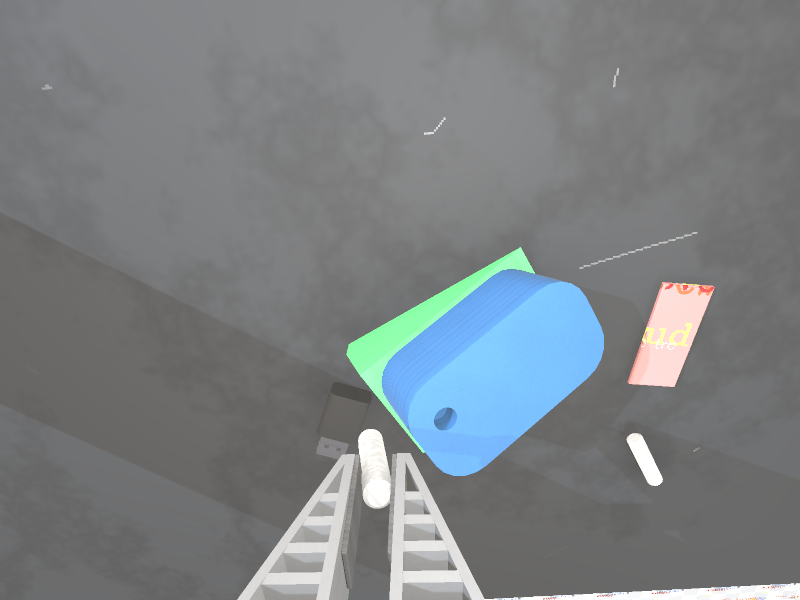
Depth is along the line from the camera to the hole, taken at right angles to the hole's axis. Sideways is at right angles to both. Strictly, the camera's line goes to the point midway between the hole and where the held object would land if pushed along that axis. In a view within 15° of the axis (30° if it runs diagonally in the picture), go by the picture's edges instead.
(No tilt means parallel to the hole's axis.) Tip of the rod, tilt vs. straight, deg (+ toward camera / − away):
-11°
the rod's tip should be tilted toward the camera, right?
yes
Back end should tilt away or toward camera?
away
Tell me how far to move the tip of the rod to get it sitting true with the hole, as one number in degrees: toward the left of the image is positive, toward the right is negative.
6°
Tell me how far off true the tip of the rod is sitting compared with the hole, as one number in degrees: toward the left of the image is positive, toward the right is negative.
-6°
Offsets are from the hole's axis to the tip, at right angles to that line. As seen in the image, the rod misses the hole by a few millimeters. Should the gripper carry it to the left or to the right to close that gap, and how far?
To the right, 20.5 mm
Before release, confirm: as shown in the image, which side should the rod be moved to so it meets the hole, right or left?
Right
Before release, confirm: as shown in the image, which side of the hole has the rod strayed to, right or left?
Left
